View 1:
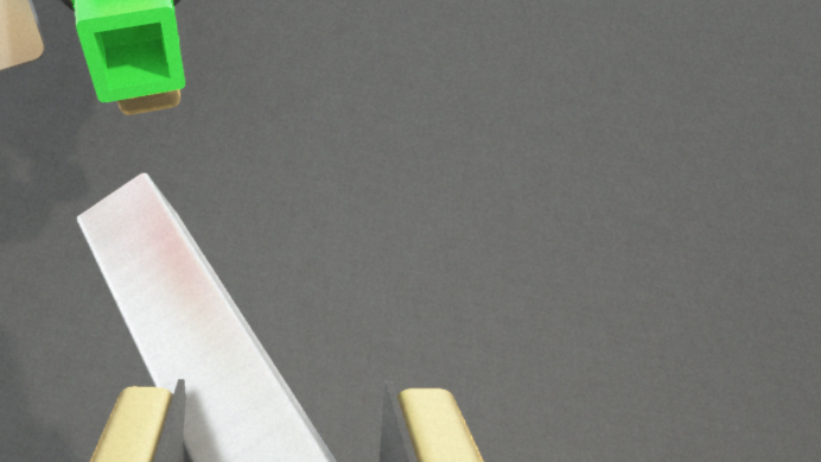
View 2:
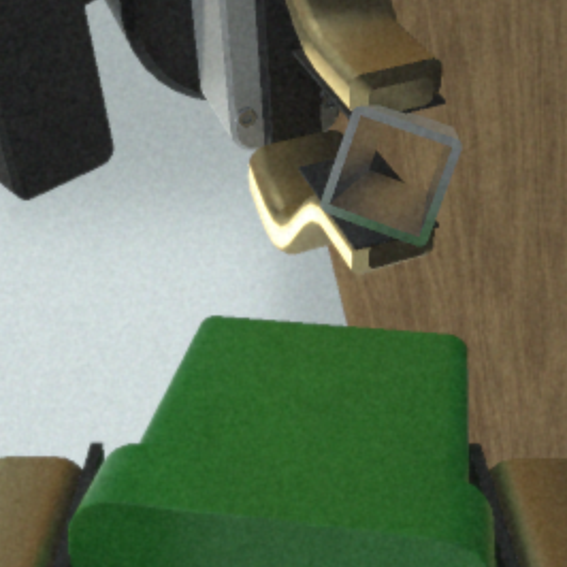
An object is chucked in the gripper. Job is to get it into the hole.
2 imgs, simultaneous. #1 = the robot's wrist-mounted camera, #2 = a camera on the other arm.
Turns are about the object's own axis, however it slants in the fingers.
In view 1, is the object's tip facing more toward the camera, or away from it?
Away
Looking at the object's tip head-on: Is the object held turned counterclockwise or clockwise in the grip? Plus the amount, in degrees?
17.2° clockwise
